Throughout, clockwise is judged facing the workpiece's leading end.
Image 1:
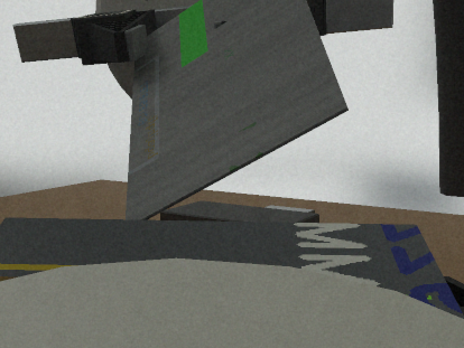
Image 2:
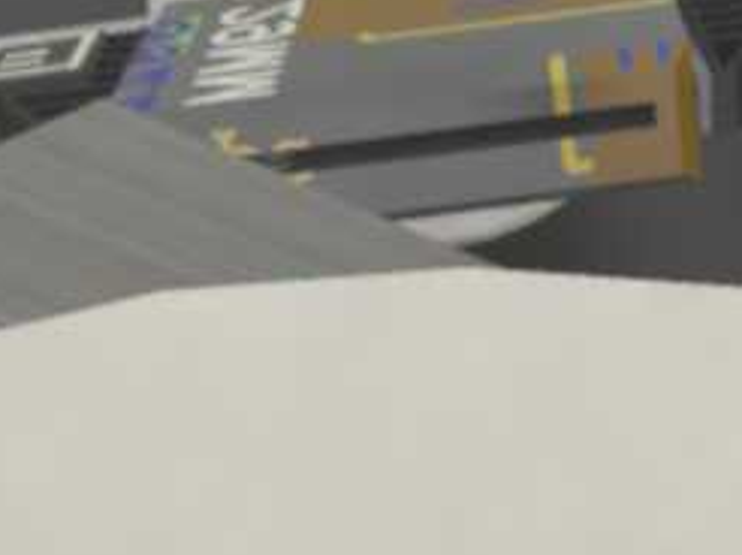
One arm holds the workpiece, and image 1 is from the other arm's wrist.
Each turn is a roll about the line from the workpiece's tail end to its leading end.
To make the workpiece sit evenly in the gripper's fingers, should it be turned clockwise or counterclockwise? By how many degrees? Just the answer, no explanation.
25 degrees clockwise

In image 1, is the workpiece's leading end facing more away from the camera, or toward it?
Toward

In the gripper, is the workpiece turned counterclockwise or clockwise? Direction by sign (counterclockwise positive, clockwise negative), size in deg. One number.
25
